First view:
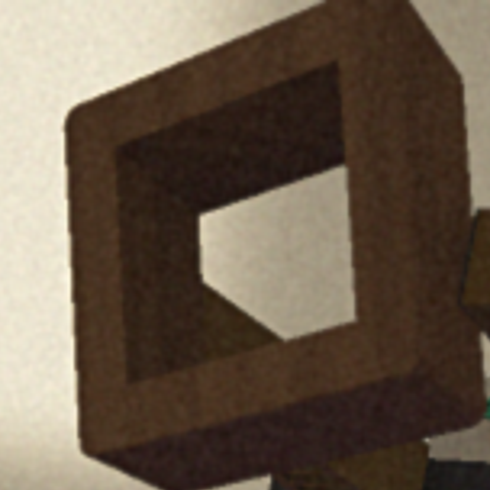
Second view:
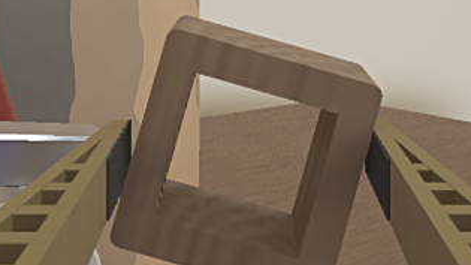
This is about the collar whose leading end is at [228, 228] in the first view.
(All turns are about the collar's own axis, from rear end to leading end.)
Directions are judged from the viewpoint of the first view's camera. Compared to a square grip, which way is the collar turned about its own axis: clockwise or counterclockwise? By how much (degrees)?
16 degrees counterclockwise
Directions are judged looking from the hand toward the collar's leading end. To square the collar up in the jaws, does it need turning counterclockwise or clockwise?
Counterclockwise
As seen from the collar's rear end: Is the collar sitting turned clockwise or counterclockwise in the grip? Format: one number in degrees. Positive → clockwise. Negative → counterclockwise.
16
